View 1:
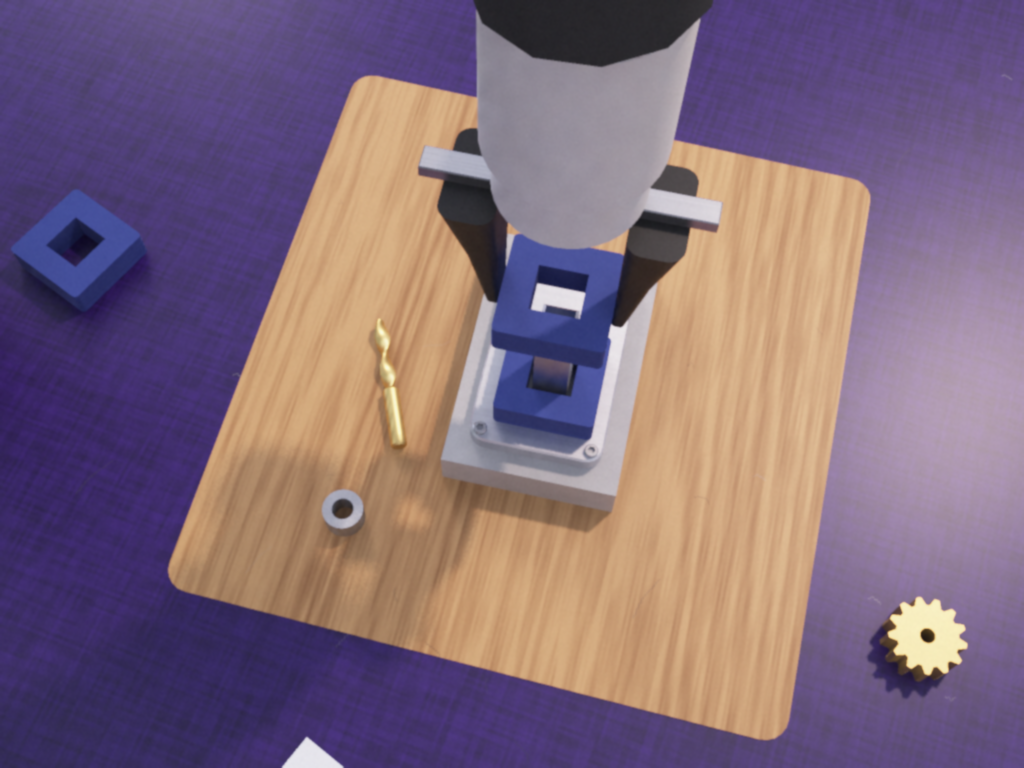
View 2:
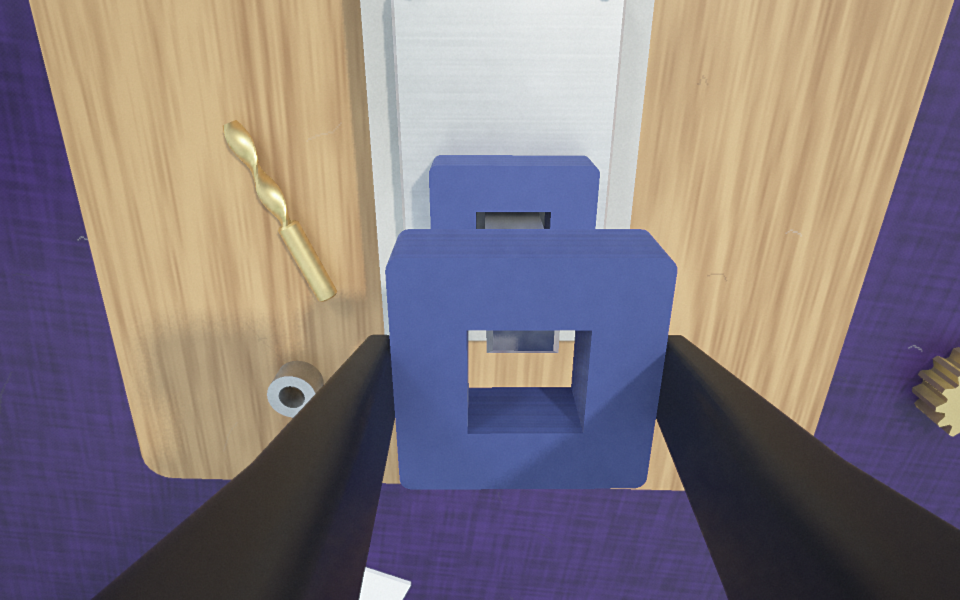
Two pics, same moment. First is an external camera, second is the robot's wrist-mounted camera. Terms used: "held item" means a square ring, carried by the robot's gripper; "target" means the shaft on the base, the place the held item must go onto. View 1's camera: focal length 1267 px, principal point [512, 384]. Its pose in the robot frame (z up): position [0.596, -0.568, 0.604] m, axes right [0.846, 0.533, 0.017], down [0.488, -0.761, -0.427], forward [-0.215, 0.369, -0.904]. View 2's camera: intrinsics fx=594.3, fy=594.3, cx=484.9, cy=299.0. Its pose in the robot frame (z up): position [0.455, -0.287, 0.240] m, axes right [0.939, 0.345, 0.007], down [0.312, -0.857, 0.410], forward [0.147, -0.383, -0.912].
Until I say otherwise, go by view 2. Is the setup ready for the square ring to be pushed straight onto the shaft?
Yes. It's lined up and straight, so guide it straight on.
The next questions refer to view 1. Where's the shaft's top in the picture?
[558, 321]
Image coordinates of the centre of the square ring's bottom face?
[556, 309]
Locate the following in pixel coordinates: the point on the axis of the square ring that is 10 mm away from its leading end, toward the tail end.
[558, 298]
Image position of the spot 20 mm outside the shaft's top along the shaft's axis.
[560, 298]
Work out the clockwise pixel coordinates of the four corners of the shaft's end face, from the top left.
[546, 305], [576, 311], [570, 338], [539, 332]
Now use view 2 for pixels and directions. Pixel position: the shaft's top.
[524, 323]
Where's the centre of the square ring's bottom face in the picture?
[521, 342]
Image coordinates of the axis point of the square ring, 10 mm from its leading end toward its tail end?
[525, 367]
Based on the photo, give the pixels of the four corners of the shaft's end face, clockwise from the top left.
[493, 295], [556, 295], [553, 350], [492, 350]
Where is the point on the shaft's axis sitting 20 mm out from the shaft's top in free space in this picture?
[531, 372]
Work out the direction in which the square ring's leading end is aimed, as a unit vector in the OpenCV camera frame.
[-0.01, -0.41, 0.91]
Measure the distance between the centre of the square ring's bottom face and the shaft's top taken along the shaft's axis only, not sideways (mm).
9.2
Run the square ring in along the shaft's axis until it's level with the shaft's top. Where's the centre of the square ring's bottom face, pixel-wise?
[518, 321]
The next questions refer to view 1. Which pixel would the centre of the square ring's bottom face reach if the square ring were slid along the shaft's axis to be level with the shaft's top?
[555, 320]
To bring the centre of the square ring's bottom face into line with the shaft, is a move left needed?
No
